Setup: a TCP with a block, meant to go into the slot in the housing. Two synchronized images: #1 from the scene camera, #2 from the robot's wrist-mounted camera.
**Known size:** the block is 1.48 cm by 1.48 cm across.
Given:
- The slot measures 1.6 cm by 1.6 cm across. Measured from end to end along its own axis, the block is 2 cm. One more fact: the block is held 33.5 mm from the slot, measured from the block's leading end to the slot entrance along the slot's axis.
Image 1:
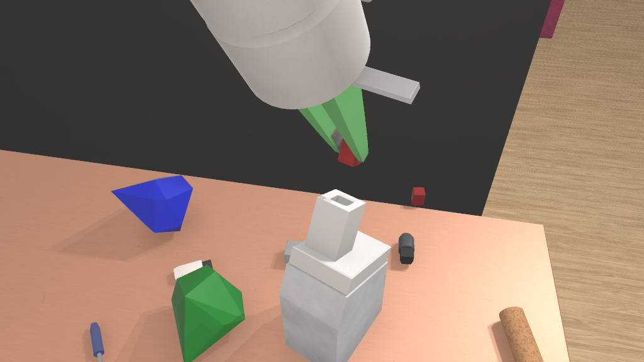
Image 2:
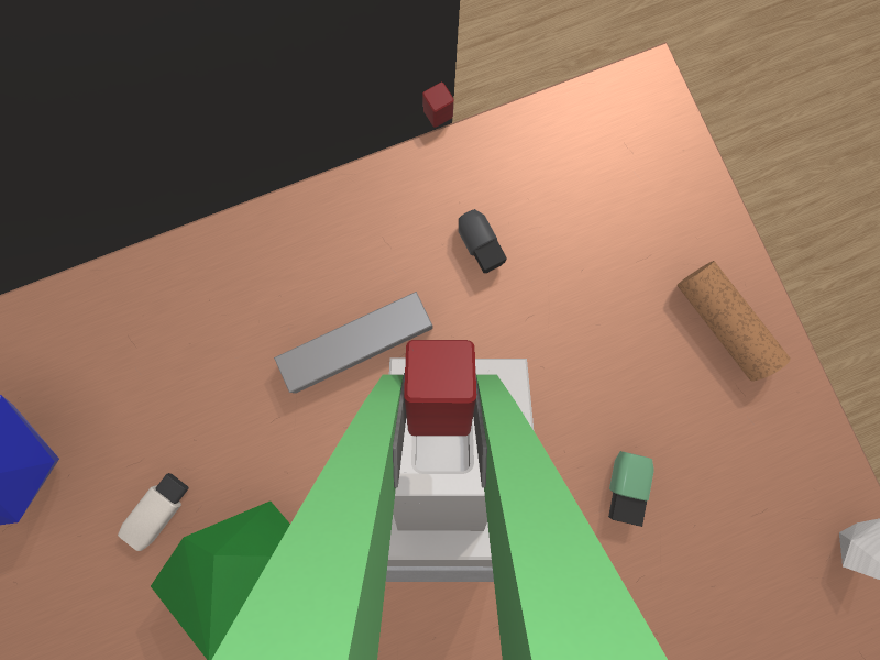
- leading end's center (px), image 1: (348, 162)
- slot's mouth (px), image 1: (342, 199)
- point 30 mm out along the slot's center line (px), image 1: (351, 166)
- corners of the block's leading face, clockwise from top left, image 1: (337, 160), (345, 158), (359, 164), (352, 166)
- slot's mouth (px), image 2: (442, 443)
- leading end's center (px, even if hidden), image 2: (439, 408)
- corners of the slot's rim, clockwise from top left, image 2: (416, 418), (468, 418), (470, 470), (414, 470)
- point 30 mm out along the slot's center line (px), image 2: (444, 401)
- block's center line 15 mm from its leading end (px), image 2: (440, 380)
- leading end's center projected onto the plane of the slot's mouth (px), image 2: (438, 454)
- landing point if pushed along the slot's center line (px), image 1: (338, 199)
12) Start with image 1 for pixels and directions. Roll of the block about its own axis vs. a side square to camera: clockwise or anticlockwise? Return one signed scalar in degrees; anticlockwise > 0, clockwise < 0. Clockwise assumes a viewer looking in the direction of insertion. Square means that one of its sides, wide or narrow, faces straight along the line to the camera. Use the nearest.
-24.0
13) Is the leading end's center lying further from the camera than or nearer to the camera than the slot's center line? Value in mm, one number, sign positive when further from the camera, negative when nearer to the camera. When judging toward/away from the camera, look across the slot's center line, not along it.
-2.5
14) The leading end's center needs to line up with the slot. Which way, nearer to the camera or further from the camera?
further
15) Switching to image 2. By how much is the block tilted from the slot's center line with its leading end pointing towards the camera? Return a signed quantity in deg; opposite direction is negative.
-0.3
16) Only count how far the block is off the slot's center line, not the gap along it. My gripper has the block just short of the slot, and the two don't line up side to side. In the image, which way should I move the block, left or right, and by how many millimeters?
Right, 1.2 mm
